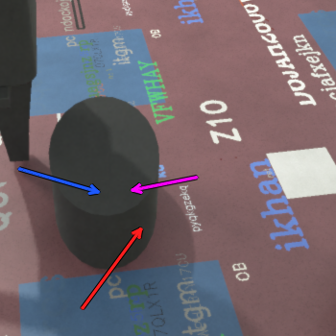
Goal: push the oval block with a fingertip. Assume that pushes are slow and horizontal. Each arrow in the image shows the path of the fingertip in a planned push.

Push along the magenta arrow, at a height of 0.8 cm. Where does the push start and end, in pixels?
From [196, 177] to [132, 190]

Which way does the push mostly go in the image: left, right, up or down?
left

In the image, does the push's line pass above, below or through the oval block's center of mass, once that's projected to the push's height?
Through it

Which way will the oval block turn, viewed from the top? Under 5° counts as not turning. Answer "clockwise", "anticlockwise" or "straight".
straight
